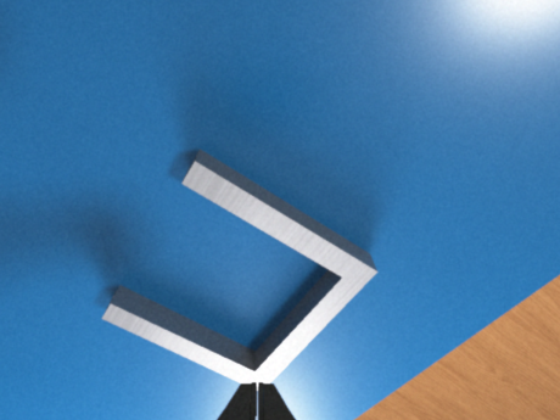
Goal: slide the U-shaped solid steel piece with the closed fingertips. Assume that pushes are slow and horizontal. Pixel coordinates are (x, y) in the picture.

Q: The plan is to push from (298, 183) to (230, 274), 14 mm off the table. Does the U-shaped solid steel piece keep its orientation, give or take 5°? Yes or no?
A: No
